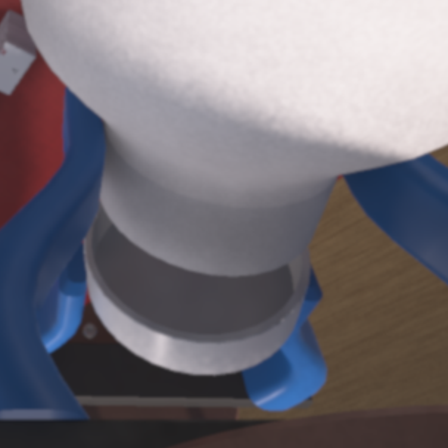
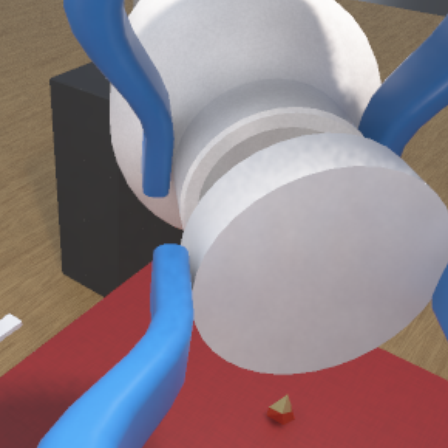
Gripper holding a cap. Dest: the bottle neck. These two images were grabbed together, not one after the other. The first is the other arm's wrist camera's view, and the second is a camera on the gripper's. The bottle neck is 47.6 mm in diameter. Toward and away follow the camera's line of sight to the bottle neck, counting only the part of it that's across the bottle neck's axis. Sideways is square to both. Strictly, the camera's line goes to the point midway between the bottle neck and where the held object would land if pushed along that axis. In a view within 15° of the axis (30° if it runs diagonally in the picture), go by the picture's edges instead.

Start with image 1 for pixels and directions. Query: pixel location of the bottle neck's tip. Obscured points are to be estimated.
[202, 192]

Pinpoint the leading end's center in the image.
[192, 241]

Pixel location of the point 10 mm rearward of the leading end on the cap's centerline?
[189, 266]

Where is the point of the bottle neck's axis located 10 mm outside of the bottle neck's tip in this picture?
[195, 223]

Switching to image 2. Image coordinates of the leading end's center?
[298, 244]

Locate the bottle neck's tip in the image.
[279, 204]

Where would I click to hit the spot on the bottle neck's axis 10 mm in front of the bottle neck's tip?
[289, 226]

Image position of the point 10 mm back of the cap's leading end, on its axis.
[315, 273]

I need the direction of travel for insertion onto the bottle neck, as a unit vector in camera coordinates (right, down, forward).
[-0.01, -0.58, 0.82]

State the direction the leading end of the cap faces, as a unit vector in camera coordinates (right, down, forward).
[-0.12, -0.60, 0.79]

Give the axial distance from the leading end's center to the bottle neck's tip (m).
0.017

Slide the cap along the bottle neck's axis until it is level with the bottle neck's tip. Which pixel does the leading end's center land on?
[281, 205]

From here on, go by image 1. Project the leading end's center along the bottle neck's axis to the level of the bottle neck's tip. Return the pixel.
[204, 191]

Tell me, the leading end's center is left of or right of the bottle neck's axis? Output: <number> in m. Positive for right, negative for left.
0.000

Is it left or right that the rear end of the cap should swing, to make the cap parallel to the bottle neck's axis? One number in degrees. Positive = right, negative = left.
-5

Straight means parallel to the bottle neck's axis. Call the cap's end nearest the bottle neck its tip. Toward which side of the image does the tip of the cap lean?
Left

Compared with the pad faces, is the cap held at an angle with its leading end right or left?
left

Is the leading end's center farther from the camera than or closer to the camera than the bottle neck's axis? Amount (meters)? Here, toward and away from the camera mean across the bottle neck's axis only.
0.001 m farther

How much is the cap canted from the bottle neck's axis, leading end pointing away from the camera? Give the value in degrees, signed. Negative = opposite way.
-4

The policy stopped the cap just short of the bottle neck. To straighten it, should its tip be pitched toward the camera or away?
Its tip should be pitched away from the camera.

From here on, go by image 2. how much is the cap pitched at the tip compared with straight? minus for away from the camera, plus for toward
+5°

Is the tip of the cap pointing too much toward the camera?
Yes
